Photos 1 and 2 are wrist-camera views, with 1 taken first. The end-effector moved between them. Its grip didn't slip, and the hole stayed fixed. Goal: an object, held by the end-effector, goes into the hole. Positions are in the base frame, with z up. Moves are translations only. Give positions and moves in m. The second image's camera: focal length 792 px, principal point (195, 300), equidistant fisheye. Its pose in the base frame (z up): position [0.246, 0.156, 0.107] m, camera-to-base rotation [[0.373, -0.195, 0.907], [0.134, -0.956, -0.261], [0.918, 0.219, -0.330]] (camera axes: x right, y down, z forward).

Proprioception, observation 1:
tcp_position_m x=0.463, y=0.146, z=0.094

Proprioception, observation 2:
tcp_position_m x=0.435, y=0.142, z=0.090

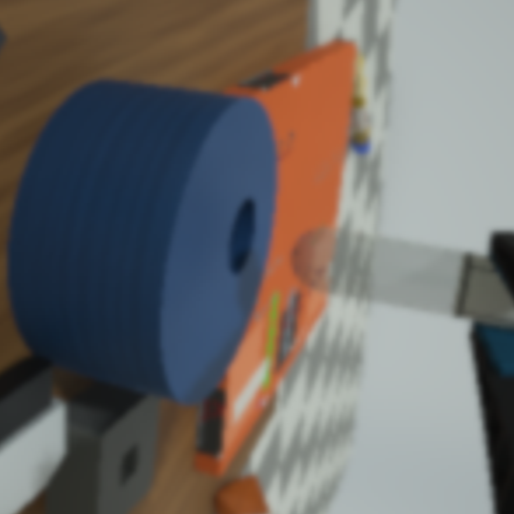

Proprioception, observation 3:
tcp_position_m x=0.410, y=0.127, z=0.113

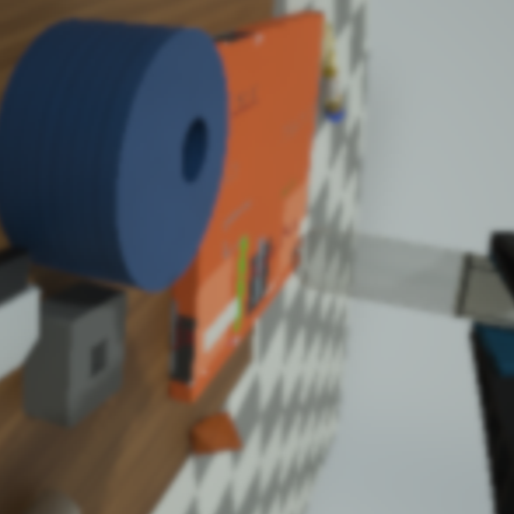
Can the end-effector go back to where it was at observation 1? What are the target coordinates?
x=0.463, y=0.146, z=0.094
